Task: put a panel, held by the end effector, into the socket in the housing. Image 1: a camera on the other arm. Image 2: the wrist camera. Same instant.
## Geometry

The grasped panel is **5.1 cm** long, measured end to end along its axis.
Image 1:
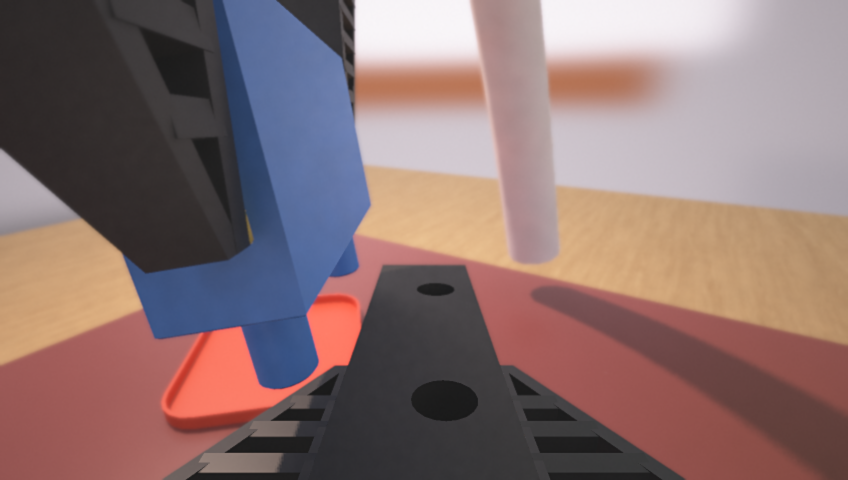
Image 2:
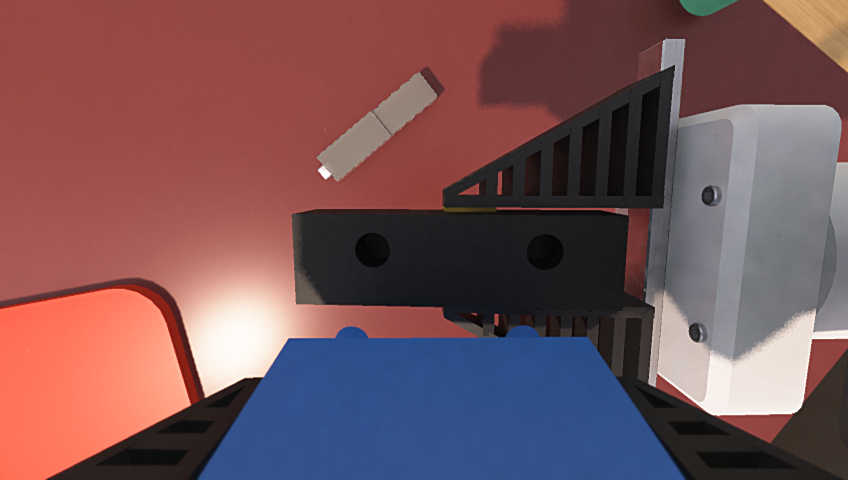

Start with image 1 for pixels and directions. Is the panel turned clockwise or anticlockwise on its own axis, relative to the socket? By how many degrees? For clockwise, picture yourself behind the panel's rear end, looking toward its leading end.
Anticlockwise, 0.6°
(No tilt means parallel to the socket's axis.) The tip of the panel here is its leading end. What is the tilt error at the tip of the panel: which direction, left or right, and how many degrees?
Right, 9.7°
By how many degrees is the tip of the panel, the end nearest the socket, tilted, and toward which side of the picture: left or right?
9.7° to the right
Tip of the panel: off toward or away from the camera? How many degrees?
Away, 1.6°
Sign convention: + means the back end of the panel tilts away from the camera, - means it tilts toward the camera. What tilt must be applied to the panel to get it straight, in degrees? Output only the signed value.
+1.6
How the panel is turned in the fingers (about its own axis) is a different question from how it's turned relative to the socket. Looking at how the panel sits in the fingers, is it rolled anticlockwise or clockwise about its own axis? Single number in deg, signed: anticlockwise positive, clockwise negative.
0.0
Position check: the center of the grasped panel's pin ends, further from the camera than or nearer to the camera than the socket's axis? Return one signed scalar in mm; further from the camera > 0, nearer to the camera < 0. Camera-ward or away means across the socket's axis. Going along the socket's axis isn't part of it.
7.8
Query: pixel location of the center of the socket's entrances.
(438, 328)
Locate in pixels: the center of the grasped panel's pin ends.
(323, 309)
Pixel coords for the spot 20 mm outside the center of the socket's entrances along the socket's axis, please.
(439, 225)
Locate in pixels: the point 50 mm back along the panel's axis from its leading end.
(254, 40)
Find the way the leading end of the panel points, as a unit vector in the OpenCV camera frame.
[0.16, 0.95, 0.27]
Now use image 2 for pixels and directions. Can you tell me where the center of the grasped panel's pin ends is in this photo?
(436, 339)
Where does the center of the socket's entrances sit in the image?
(457, 251)
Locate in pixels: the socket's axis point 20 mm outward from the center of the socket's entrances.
(458, 267)
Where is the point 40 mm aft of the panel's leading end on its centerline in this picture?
(438, 469)
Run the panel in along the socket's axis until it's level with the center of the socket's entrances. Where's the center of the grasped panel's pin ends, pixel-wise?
(436, 337)
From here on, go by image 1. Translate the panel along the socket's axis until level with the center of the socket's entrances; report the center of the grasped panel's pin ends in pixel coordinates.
(323, 317)
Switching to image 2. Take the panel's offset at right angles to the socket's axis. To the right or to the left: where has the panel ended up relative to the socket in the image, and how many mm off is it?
To the left, 4.0 mm
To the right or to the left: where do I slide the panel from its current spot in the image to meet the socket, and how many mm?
To the right, 4.0 mm
